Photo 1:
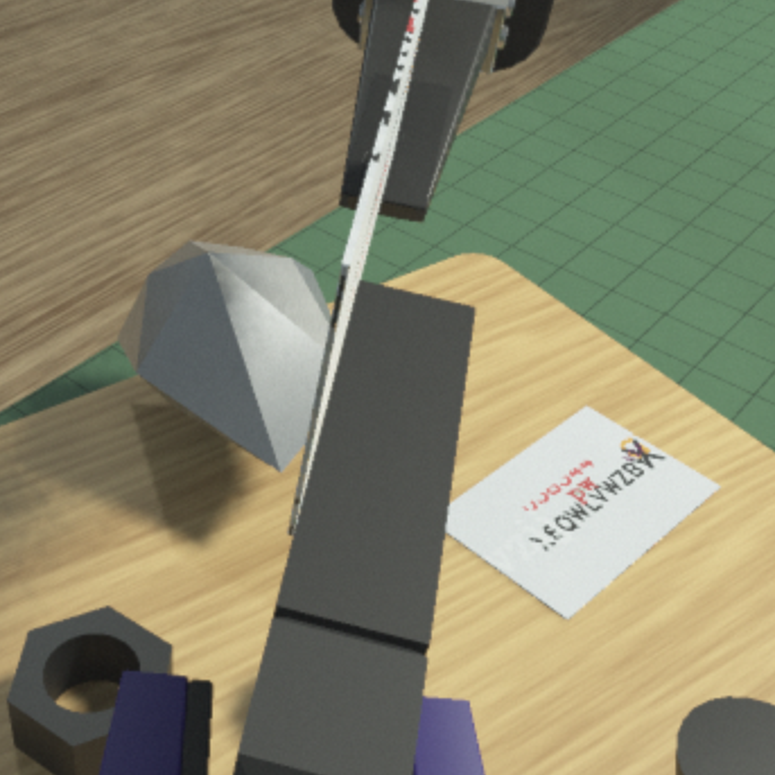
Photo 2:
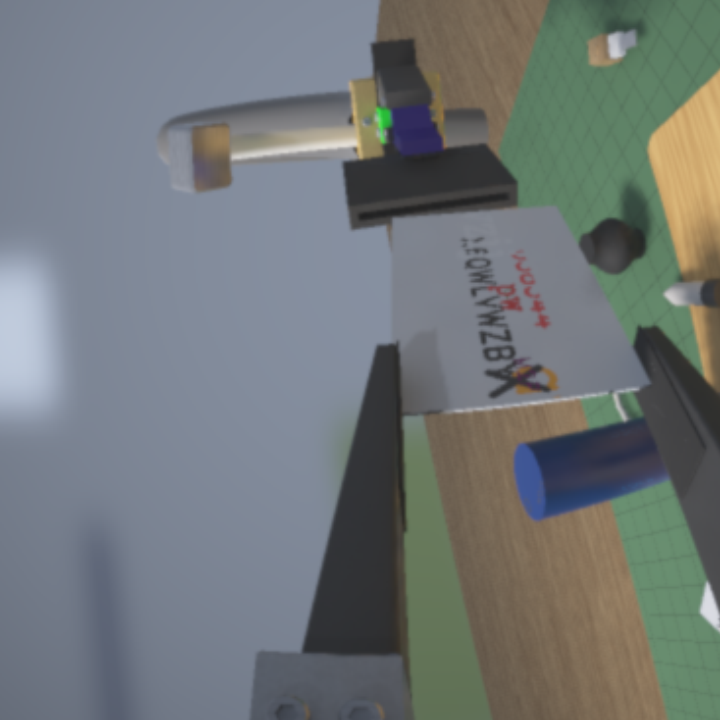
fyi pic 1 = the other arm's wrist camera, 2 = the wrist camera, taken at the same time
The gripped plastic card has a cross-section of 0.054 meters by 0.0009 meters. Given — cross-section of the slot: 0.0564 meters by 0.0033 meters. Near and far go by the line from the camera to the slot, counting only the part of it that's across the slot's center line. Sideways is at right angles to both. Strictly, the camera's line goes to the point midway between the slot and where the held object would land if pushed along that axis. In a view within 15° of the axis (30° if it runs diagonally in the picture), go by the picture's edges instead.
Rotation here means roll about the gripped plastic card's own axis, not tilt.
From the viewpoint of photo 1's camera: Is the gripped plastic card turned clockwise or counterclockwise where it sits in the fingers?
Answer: clockwise
